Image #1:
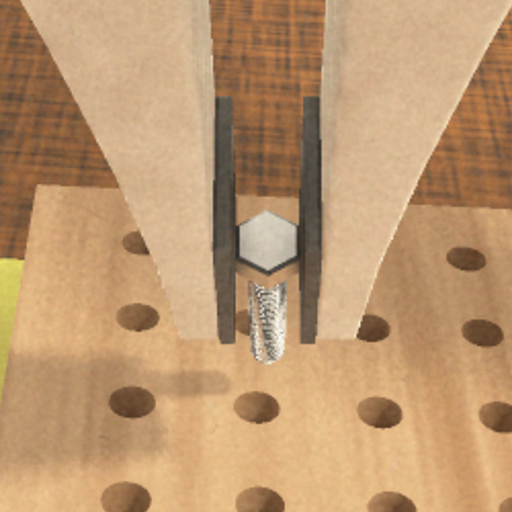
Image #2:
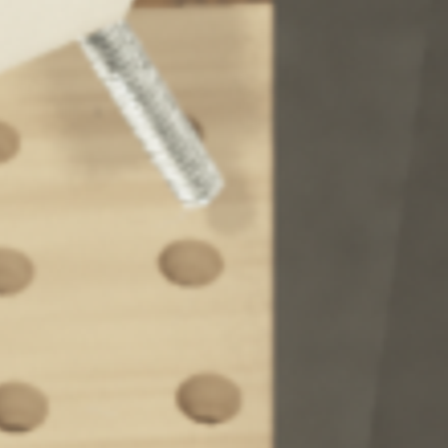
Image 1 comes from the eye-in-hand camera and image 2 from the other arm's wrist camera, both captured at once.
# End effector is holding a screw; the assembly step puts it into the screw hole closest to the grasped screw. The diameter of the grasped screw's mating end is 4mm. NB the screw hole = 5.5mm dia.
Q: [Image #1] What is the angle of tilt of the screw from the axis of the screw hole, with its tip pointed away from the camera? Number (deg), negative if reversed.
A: 28
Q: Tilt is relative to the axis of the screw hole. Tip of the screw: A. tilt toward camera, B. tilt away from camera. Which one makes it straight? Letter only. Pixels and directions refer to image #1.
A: A
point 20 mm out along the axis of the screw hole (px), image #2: (207, 87)
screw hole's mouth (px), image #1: (256, 407)
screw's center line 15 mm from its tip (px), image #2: (121, 61)
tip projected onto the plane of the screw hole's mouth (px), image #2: (193, 267)
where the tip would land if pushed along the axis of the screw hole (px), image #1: (261, 406)
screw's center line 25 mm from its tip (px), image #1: (267, 255)
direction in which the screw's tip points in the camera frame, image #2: [0.46, 0.53, 0.71]
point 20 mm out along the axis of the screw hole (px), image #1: (271, 274)
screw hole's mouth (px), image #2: (190, 263)
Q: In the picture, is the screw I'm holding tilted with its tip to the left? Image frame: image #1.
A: No
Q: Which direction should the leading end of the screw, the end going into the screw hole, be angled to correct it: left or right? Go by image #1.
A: left
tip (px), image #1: (267, 348)
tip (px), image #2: (200, 190)
